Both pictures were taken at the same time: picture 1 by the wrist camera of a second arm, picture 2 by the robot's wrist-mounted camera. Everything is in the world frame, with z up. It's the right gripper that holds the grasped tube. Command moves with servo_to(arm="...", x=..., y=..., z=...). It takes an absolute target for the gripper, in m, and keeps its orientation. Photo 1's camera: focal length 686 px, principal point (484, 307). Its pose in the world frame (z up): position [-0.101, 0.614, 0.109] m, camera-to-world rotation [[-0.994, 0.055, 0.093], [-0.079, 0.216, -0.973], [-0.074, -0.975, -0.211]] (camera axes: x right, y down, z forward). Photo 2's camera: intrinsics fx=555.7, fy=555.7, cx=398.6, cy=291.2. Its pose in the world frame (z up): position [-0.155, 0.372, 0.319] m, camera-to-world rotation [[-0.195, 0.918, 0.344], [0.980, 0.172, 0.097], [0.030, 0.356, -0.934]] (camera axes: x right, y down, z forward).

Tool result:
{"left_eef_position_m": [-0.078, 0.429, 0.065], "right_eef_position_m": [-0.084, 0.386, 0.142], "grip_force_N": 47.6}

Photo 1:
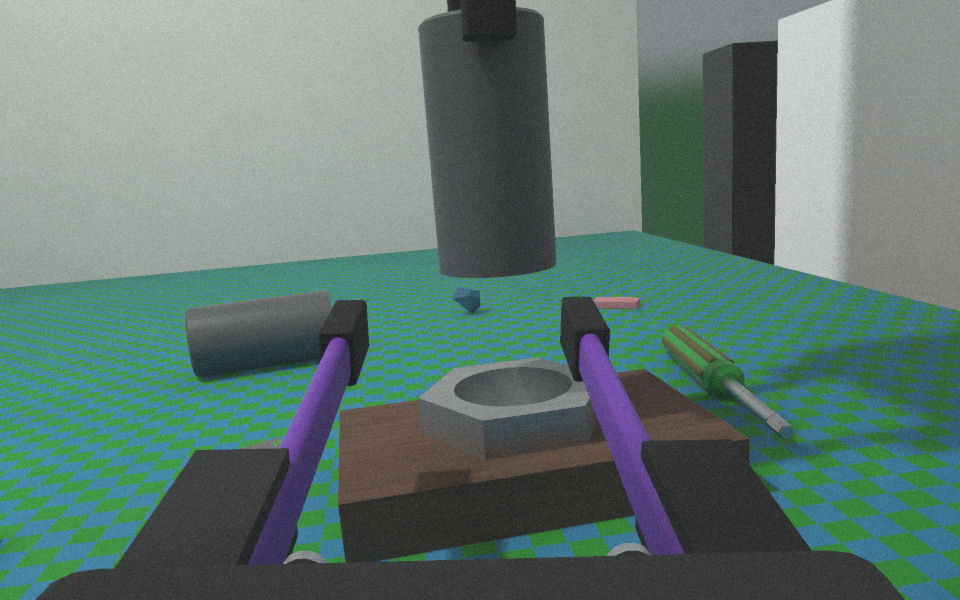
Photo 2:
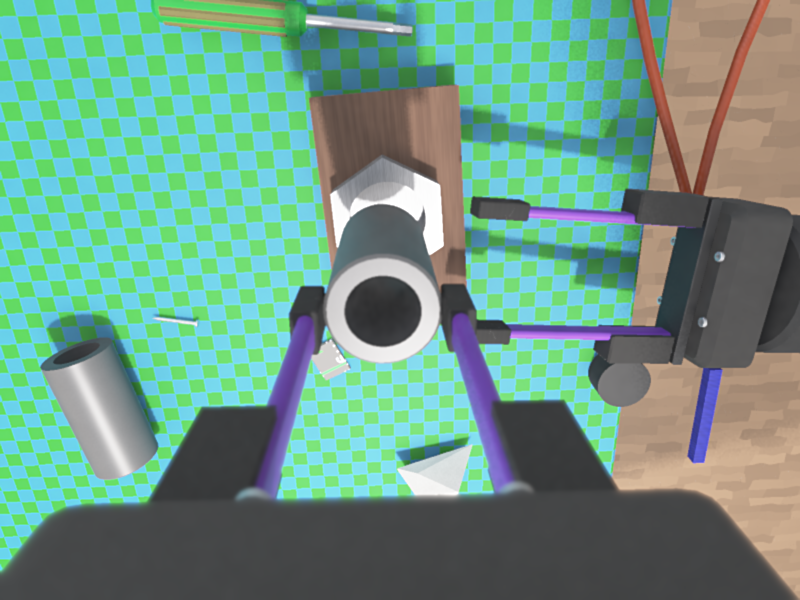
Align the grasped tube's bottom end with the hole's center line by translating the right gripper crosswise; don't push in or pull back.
servo_to(arm="right", x=-0.086, y=0.388, z=0.142)
